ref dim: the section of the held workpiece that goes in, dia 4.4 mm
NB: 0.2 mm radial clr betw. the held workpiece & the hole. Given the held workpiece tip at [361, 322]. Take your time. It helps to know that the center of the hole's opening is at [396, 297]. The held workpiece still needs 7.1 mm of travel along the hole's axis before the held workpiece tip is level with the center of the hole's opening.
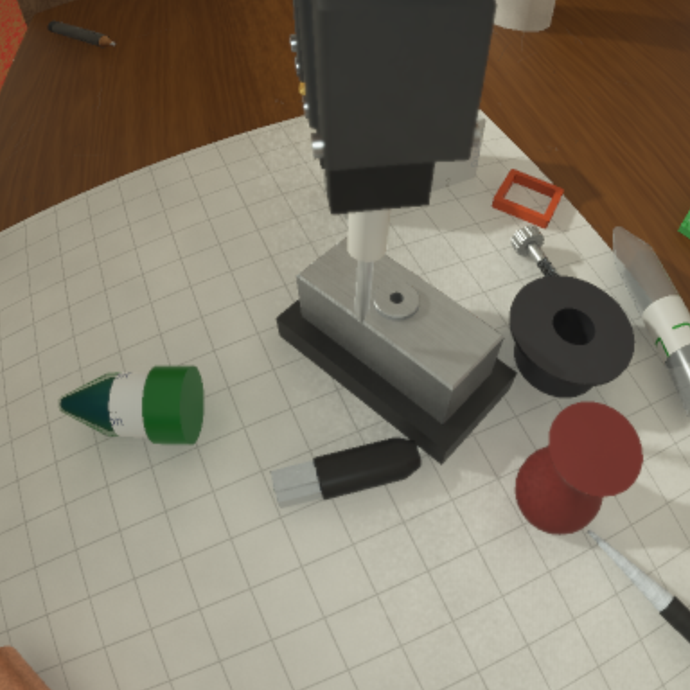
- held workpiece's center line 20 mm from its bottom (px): [364, 278]
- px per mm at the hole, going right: 3.0
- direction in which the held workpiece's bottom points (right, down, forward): [-0.06, 0.43, 0.90]
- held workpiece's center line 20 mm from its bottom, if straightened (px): [360, 280]
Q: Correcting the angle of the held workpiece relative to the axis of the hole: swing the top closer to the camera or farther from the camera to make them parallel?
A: closer
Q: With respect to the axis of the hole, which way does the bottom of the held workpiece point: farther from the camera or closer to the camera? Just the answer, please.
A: closer
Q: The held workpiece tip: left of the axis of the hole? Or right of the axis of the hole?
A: left
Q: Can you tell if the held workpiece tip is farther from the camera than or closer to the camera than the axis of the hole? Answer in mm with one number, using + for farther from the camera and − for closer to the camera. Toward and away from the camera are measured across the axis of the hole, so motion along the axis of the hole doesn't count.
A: -15.9
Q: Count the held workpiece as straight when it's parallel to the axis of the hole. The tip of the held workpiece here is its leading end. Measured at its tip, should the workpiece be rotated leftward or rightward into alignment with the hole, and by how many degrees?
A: Rightward, 2.8°
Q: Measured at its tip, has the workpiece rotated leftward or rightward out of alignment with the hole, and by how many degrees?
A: Leftward, 2.8°
